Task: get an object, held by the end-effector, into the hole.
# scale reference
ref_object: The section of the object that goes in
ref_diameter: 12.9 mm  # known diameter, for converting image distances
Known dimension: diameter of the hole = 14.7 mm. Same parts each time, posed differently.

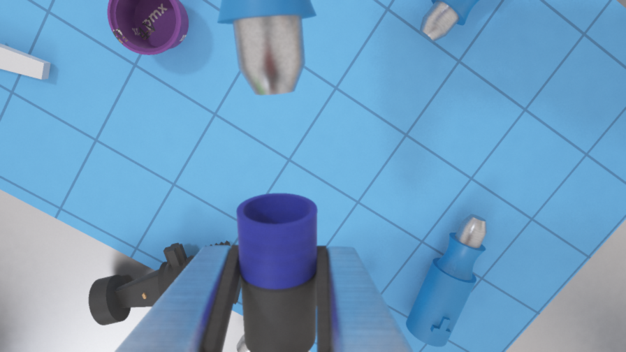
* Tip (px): (274, 92)
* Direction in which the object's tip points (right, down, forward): [0.07, 0.95, 0.29]

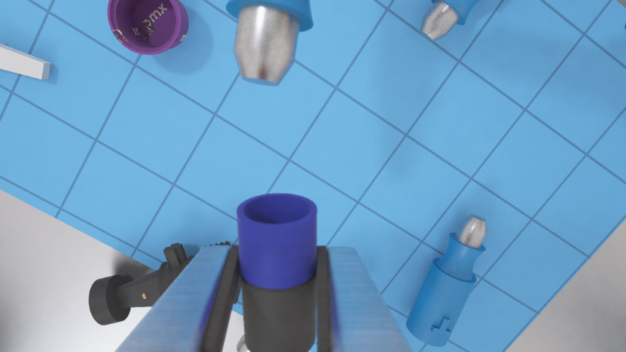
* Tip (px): (260, 81)
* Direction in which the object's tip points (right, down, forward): [-0.16, 0.99, 0.04]

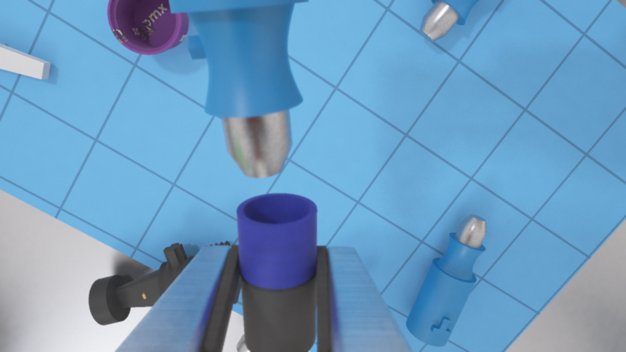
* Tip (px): (263, 170)
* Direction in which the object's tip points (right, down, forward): [0.07, 0.92, 0.39]

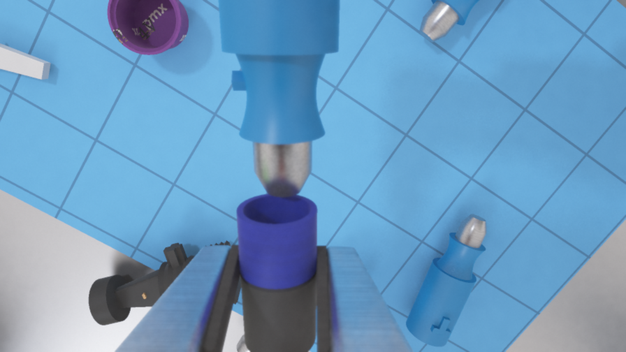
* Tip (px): (283, 190)
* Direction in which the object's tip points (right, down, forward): [-0.01, 0.94, 0.35]

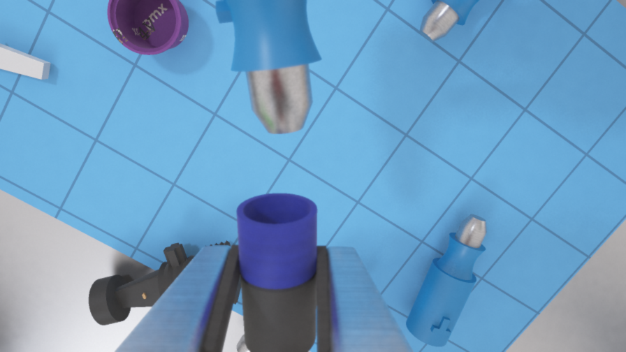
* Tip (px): (285, 129)
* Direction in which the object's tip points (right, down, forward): [0.11, 0.93, 0.35]

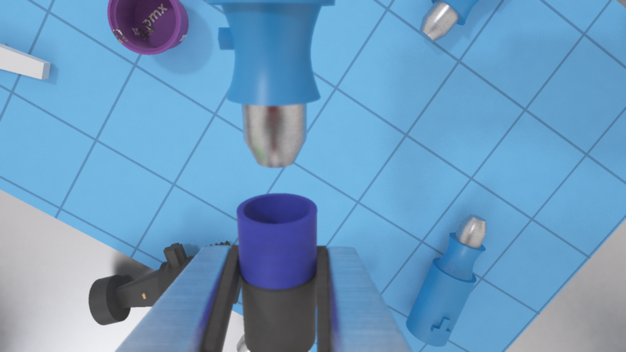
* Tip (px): (275, 161)
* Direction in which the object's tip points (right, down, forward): [-0.01, 0.94, 0.35]

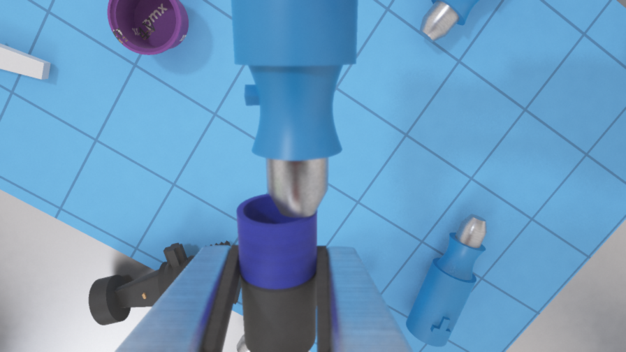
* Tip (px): (297, 210)
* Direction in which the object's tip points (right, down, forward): [0.00, 0.96, 0.29]

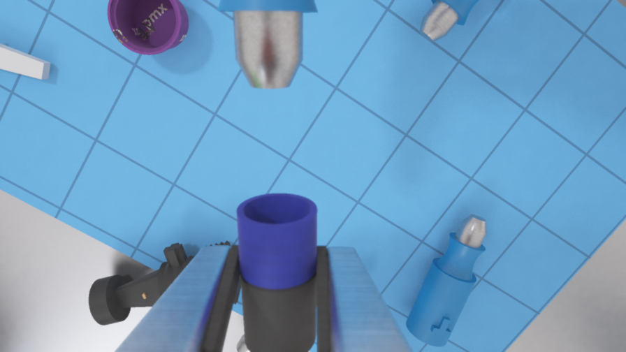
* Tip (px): (270, 85)
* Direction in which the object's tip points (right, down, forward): [-0.01, 0.94, 0.35]
